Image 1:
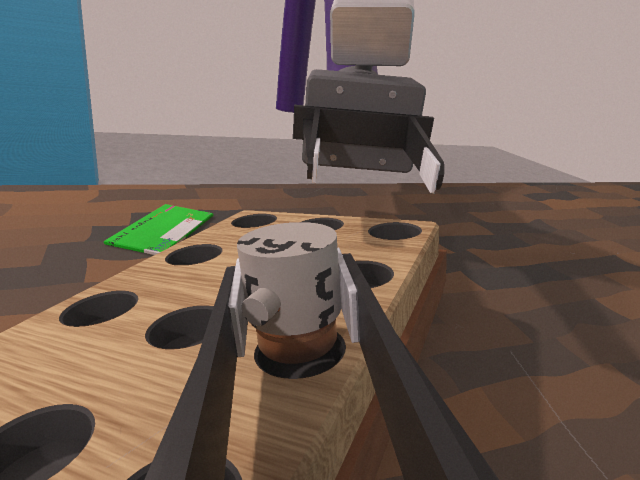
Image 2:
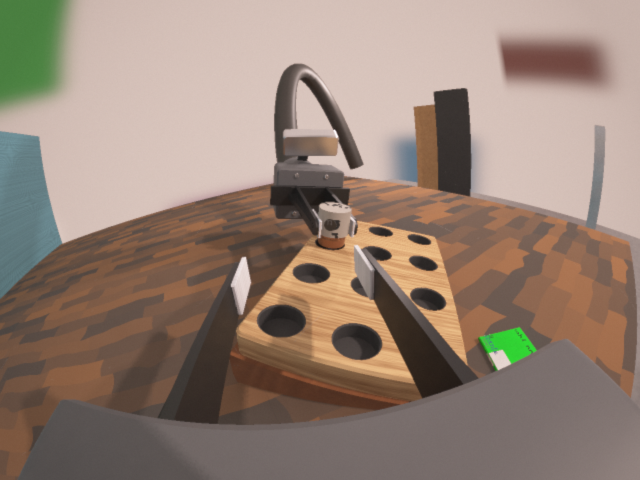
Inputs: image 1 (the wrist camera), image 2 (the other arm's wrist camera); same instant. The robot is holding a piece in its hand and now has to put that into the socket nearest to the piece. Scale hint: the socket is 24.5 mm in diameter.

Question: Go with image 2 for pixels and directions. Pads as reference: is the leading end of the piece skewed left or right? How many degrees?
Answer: 0 deg

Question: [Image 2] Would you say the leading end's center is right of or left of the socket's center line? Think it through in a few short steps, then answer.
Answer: Leading end at (331, 242), socket at (329, 243)
Gap along the axis ≈ 1.5 mm
Pushed straight in, it lands at (331, 244)
Its miss has a component of 1.2 px right
Scale that way ≈ 1.17 px/mm
Offset = 1.2 / 1.17 = 1.0 mm
=> right

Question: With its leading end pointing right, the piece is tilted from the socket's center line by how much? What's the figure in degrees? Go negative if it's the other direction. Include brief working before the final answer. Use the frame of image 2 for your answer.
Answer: Leading end at (331, 242)
30 mm back along its center line: (335, 209)
If it were straight, that would be at (335, 209)
The difference has a component of 0.0 px right
At about 1.24 px/mm, that's 0.0 / 1.24 = 0.0 mm
Its rear end leans asin(0.0 / 30) = 0° that way
=> 0

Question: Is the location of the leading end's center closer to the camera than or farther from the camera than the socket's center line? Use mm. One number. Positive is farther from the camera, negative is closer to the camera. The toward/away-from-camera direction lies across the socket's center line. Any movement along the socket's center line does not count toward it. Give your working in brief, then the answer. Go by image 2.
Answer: Image 2: leading end at (331, 242), socket at (329, 243)
Image 1: leading end at (297, 340), socket at (300, 348)
Let g be the gap along the axis, d the offset away from image 2's camera, and s the offset to the right in image 2
s ≈ 1.0 mm
In image 2 it looks 0.6 mm out along the axis: 0.9 g + 0.43 d = 0.6
In image 1 it looks 2.4 mm out along the axis: 0.83 g - 0.53 d + 0.18 s = 2.4
Solving: g = 1.5 mm, d = -1.8 mm
=> -1.8

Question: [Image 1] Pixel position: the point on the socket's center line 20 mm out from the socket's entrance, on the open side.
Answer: (293, 285)

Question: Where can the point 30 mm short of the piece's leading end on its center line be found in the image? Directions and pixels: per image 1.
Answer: (287, 243)

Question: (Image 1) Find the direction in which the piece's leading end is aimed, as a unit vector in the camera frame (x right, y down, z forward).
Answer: [0.07, 0.94, 0.33]

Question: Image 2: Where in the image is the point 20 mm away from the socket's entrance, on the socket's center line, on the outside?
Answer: (332, 221)

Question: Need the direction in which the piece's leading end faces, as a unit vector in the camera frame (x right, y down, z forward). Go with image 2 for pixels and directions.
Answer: [-0.09, 0.90, 0.42]

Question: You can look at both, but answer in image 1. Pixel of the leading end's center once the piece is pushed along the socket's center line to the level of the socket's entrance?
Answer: (298, 344)

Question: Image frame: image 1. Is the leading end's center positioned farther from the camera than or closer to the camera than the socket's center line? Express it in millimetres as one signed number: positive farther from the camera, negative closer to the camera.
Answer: 2.0
